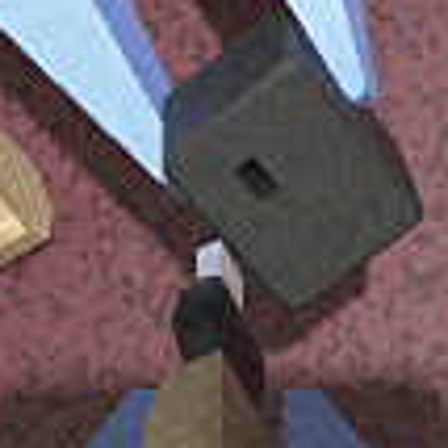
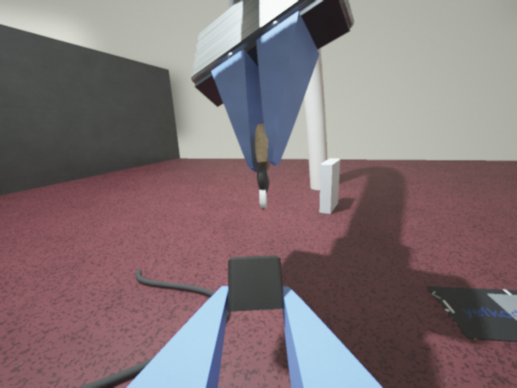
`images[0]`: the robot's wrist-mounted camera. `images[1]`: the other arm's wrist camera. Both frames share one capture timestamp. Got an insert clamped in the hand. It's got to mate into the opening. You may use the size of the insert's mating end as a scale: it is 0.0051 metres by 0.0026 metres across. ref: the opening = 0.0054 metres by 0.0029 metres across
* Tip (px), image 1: (220, 255)
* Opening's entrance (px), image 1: (257, 180)
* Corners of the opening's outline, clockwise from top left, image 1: (233, 171), (252, 156), (280, 188), (261, 203)
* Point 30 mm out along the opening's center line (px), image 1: (278, 314)
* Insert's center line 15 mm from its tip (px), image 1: (219, 342)
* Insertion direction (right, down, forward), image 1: [-0.04, -0.20, 0.98]
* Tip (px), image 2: (263, 209)
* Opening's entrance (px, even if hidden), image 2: (258, 259)
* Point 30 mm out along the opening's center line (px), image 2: (255, 197)
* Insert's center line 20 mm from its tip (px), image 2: (263, 171)
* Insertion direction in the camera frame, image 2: [0.05, 0.91, -0.41]
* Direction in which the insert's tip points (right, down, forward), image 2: [-0.01, 0.91, -0.42]
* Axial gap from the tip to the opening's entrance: 0.022 m
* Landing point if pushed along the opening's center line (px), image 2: (266, 257)
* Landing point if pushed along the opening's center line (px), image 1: (213, 165)
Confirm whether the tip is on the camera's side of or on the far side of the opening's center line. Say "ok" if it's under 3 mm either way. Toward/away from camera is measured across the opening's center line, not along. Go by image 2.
Camera's side
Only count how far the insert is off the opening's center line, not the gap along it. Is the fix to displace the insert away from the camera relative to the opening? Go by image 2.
Yes
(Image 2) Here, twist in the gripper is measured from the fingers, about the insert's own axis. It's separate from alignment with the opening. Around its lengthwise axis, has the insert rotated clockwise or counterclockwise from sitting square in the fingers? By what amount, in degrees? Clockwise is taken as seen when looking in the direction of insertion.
26° counterclockwise
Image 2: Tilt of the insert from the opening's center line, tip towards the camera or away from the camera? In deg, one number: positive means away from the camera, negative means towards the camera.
-1
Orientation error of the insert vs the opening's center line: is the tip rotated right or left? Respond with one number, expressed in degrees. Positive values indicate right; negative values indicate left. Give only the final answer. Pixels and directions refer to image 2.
-3
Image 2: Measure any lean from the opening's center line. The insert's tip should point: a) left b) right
b
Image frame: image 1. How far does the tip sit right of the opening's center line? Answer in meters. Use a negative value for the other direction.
-0.005
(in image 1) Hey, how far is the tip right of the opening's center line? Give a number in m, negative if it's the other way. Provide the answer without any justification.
-0.005
